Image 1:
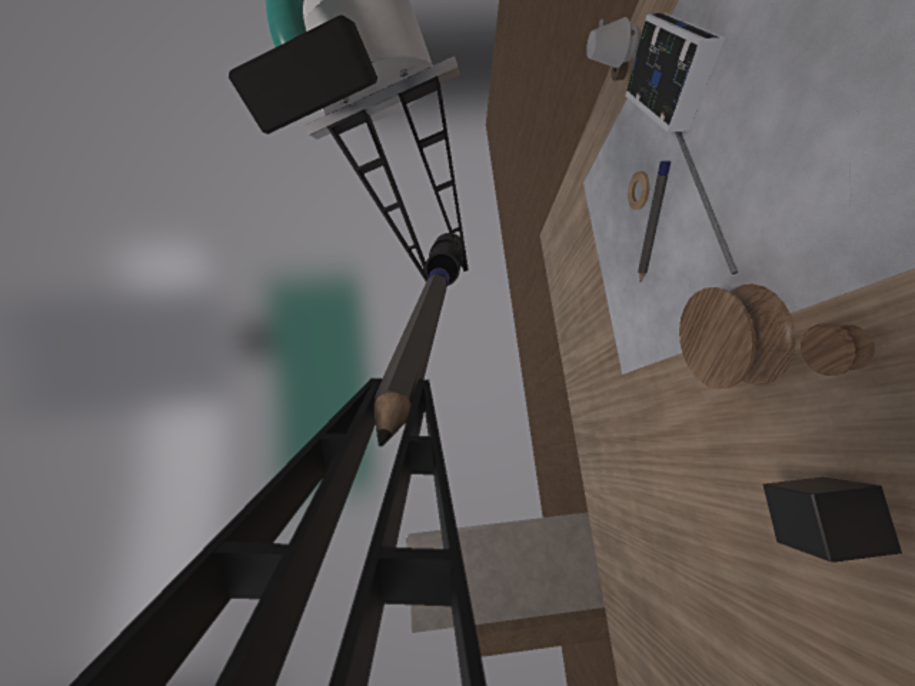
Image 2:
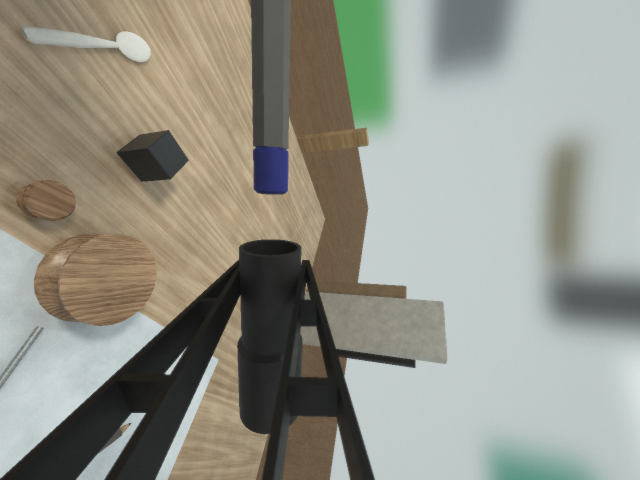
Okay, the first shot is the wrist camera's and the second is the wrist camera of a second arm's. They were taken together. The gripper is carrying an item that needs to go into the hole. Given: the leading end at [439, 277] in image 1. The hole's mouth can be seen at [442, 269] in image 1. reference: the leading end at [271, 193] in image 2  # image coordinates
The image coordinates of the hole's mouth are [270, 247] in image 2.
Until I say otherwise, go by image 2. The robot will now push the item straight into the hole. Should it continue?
Yes. It's lined up and straight, so guide it straight in.
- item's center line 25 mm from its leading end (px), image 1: [434, 290]
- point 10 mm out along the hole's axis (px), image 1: [440, 273]
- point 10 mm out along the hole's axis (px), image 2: [270, 217]
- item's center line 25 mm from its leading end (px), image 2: [271, 106]
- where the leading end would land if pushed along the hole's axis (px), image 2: [270, 247]
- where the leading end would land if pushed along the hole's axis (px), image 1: [442, 269]
